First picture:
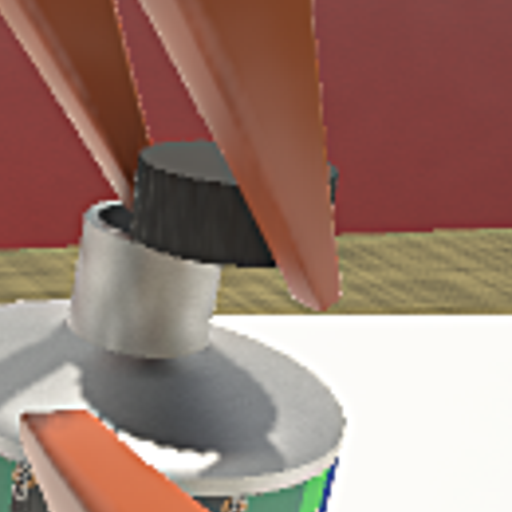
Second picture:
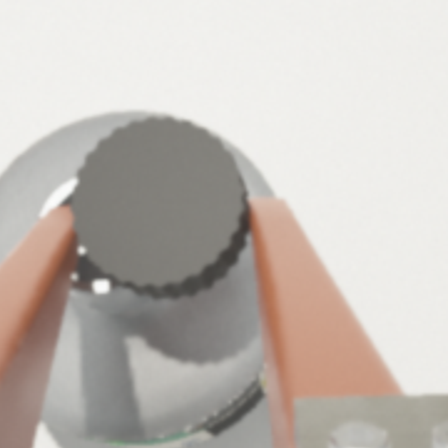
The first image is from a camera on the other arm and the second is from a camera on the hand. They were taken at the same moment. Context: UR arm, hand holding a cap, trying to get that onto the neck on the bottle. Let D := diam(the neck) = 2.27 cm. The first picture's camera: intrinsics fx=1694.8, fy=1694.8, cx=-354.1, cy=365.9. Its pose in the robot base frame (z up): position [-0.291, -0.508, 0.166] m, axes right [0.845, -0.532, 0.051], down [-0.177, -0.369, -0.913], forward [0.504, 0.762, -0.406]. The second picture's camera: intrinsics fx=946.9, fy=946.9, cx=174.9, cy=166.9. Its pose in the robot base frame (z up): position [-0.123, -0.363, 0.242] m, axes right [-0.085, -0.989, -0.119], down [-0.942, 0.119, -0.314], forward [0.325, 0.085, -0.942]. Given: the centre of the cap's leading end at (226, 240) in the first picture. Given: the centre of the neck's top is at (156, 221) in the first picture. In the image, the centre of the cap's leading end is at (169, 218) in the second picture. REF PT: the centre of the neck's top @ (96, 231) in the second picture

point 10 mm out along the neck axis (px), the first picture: (167, 162)
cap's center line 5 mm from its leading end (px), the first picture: (230, 209)
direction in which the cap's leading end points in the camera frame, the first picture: [-0.02, 0.93, 0.35]
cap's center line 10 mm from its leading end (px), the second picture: (158, 203)
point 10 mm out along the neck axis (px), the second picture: (84, 217)
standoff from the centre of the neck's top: 1.1 mm
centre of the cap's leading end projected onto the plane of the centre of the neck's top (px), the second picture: (170, 219)
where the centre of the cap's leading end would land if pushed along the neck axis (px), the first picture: (224, 246)
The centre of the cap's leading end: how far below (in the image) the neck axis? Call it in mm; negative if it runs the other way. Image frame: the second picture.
-1.8
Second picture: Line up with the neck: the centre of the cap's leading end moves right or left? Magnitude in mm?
left, 13.3 mm
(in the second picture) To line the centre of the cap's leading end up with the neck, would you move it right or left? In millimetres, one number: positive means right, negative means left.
-13.3
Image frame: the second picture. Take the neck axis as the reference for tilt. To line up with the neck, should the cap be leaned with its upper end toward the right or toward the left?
Its upper end should be leaned toward the right.
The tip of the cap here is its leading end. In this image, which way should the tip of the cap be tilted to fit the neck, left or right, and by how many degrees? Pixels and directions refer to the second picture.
Left, 4 degrees
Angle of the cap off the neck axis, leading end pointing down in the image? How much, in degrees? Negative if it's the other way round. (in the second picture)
0
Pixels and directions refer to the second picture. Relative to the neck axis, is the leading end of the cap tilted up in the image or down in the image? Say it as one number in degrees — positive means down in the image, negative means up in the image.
0
